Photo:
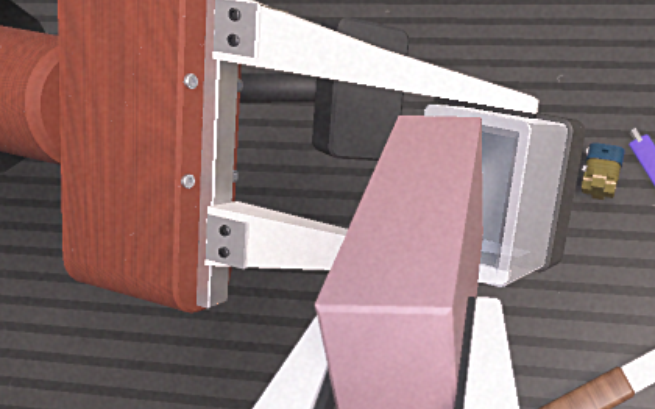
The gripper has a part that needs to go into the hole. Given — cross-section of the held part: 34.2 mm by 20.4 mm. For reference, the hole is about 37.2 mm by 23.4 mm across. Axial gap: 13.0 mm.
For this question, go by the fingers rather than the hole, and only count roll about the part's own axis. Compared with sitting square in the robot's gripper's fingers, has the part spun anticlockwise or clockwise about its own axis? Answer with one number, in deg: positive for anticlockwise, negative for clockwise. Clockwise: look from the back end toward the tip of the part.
0
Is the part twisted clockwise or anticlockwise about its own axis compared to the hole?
anticlockwise
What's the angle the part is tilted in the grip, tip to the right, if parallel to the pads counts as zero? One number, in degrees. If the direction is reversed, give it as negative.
0
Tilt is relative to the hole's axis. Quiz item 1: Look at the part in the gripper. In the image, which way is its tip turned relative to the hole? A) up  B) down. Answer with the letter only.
A
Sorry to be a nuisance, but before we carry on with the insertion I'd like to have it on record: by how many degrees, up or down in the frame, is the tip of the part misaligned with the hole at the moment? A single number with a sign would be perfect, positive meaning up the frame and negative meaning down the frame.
+27°
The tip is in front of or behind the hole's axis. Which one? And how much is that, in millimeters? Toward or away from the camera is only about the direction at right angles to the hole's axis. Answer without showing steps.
in front, 2 mm
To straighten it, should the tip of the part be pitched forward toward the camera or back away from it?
The tip should be pitched forward toward the camera.
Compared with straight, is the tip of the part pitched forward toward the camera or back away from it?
The tip is pitched back away from the camera.
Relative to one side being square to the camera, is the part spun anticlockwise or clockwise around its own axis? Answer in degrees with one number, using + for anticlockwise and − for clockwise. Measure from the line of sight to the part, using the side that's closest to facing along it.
14
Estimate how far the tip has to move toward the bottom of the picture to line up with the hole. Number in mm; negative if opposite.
6
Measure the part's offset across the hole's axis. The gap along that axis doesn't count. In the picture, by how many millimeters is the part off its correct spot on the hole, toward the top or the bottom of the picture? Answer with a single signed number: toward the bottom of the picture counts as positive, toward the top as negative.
-6 mm
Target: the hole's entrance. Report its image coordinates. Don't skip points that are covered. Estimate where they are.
(464, 196)
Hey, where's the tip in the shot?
(443, 176)
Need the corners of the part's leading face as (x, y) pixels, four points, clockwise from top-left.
(402, 117), (478, 118), (480, 230), (412, 228)
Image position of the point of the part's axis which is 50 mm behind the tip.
(416, 293)
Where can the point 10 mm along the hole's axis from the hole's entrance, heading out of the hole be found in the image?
(447, 199)
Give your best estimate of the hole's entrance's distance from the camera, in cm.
17.9 cm
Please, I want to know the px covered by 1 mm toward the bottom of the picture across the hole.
3.5
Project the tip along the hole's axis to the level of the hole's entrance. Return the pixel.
(467, 174)
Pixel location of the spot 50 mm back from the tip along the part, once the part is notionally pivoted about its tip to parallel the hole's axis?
(311, 191)
